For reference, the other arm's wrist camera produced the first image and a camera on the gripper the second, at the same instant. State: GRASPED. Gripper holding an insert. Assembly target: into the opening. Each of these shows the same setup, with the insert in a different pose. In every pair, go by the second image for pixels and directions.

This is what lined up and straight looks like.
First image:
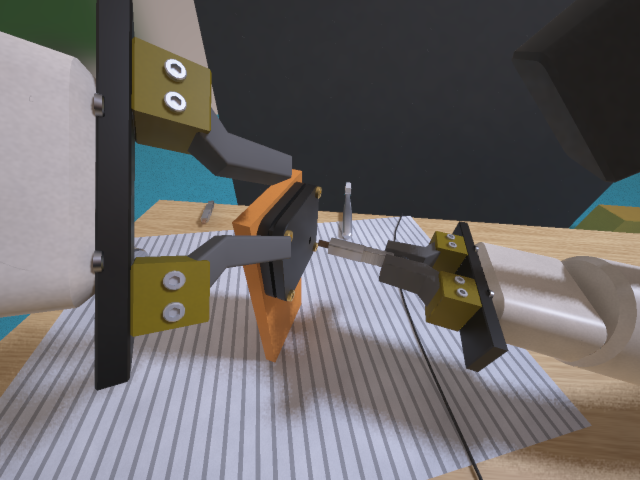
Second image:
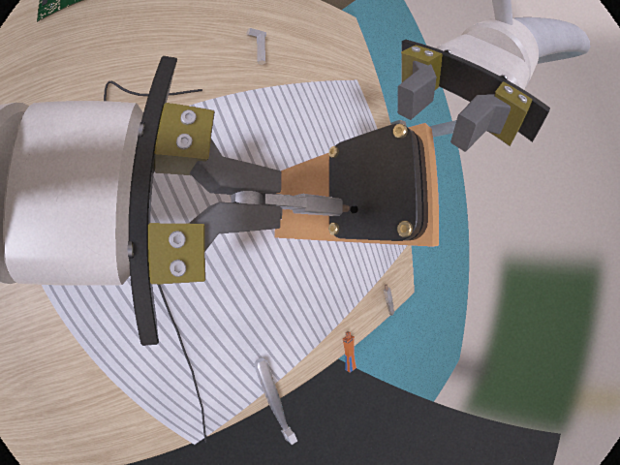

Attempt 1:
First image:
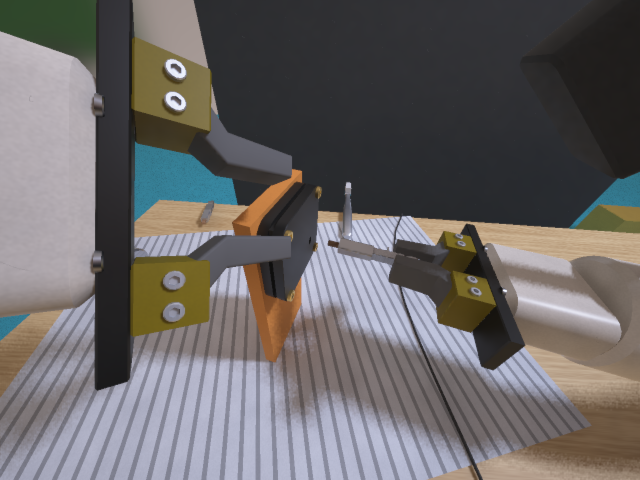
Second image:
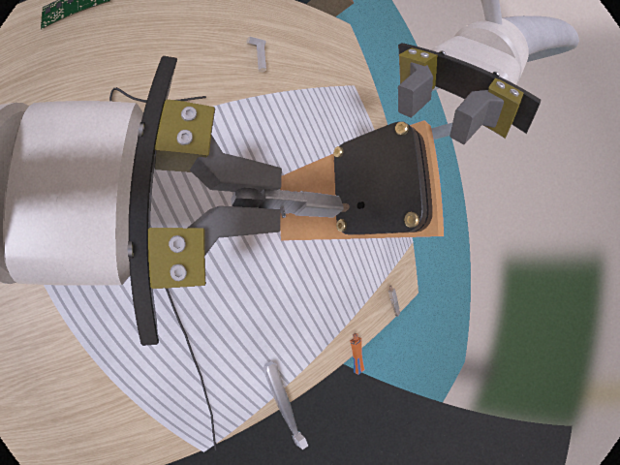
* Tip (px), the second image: (346, 207)
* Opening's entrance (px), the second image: (360, 205)
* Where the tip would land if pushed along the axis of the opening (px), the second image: (361, 209)

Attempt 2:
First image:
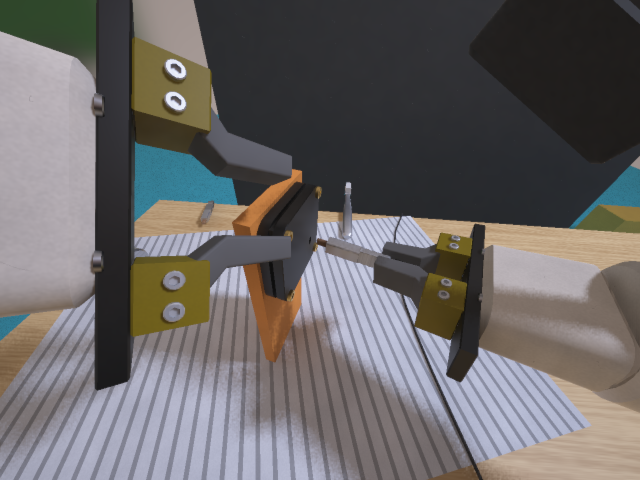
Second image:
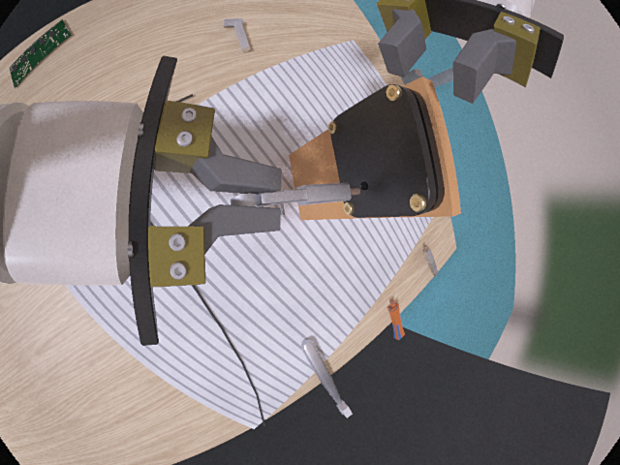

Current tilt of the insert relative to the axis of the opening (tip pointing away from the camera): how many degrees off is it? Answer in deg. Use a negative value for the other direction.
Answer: -2
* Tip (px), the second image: (357, 191)
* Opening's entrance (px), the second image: (364, 185)
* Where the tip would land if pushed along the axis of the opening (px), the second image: (363, 190)

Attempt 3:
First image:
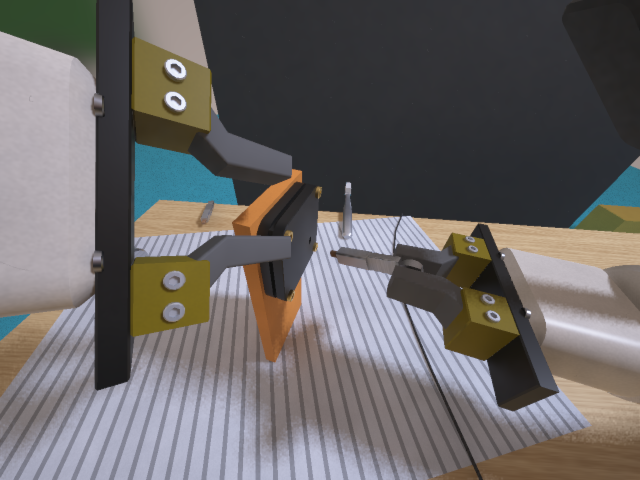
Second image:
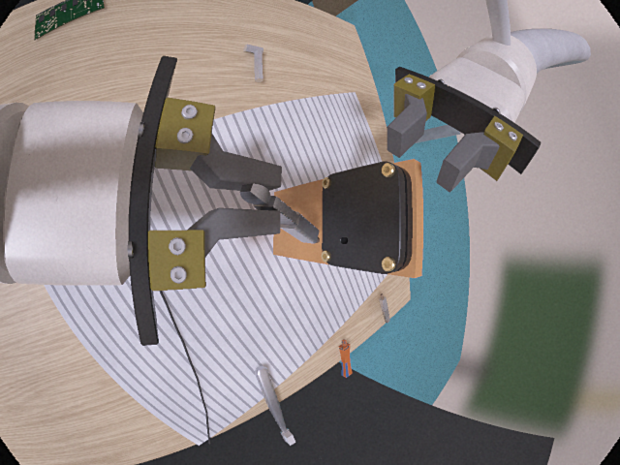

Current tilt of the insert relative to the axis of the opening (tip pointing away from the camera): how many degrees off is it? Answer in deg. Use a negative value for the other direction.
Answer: 26
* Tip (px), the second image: (315, 240)
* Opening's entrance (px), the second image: (344, 240)
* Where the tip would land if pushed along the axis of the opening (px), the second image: (336, 239)

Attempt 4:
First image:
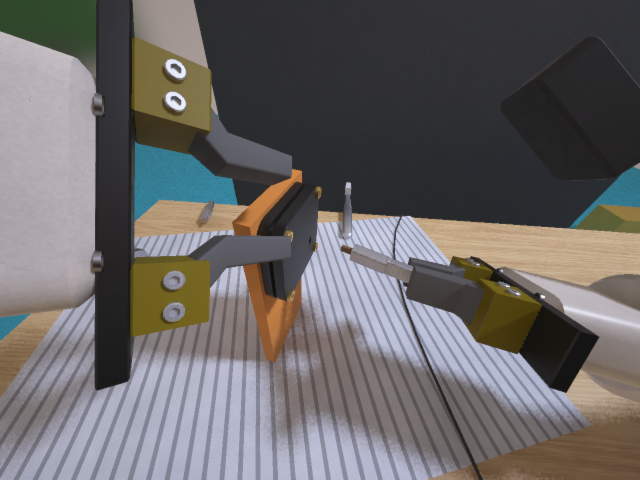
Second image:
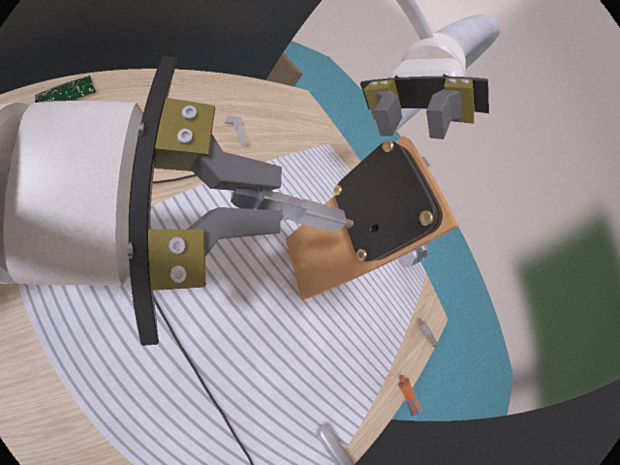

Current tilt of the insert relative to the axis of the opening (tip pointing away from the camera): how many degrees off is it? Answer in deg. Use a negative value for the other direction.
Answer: -5
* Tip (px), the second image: (350, 224)
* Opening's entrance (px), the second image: (374, 228)
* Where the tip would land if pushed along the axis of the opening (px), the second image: (376, 225)
